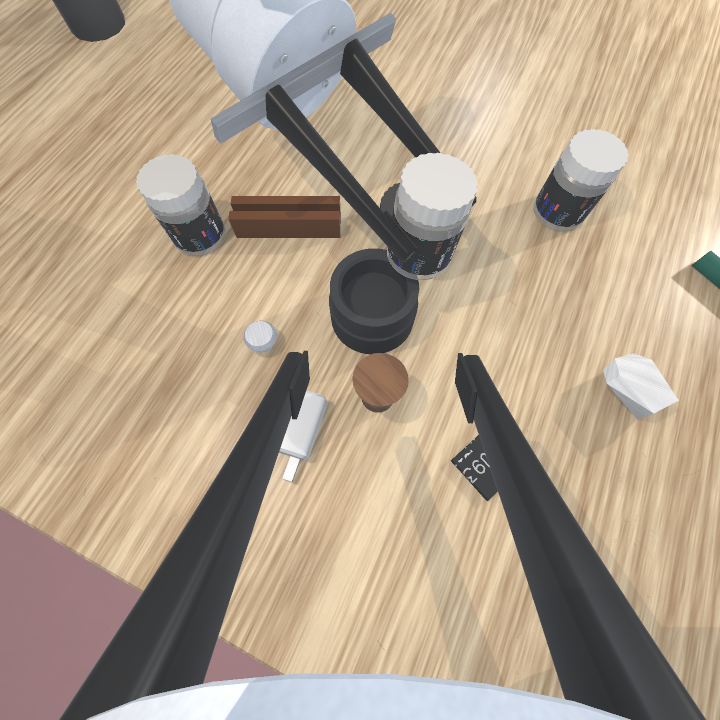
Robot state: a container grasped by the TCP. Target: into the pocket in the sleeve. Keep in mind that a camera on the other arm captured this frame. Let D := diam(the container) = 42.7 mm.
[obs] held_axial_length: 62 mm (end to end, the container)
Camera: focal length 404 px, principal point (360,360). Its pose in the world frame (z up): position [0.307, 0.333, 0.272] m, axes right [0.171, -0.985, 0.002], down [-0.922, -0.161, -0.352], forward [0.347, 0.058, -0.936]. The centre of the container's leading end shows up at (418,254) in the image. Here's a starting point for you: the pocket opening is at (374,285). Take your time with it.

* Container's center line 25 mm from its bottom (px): (425,229)
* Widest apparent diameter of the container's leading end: 58 px
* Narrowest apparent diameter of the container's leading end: 47 px
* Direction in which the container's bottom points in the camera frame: [-0.05, 0.39, 0.92]
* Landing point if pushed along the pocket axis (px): (417,258)
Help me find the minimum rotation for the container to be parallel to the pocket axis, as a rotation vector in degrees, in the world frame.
[-2, -3, 0]
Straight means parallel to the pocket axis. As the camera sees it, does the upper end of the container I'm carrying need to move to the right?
No
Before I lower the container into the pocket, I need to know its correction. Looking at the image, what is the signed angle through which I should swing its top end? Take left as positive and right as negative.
2°
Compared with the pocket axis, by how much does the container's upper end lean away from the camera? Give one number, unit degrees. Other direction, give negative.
3
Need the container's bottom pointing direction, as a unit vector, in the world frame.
[-0.05, 0.04, -1.00]
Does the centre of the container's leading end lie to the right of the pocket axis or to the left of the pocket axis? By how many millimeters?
Right, 25.4 mm
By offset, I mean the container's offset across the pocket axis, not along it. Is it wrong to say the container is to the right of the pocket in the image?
No
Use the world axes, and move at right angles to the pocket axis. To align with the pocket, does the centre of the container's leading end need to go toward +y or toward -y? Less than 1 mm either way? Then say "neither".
+y
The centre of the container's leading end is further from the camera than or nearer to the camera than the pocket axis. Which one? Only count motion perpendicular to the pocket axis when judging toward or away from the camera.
Further
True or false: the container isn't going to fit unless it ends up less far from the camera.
True
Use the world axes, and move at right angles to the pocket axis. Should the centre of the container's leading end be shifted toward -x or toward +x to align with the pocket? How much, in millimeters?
-x, 26.0 mm
